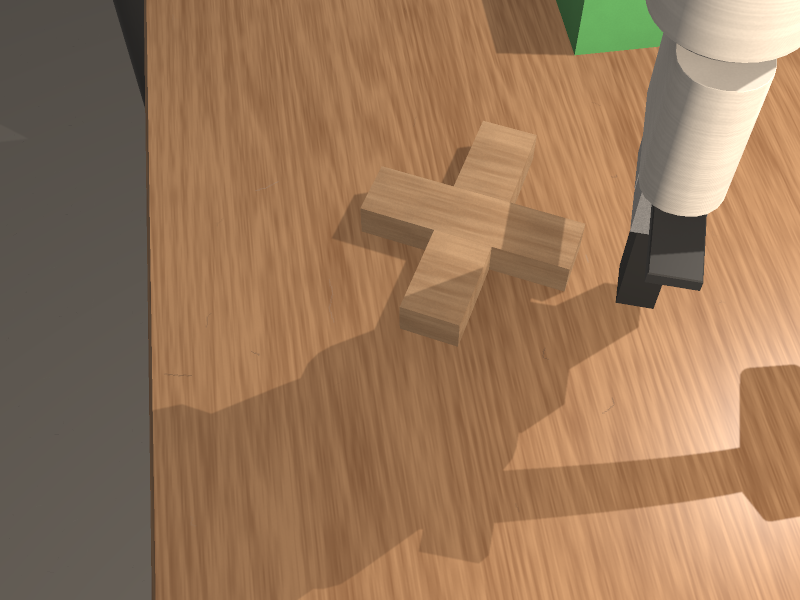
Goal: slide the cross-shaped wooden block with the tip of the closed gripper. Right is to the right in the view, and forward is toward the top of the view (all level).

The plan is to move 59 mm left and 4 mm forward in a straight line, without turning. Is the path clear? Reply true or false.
false
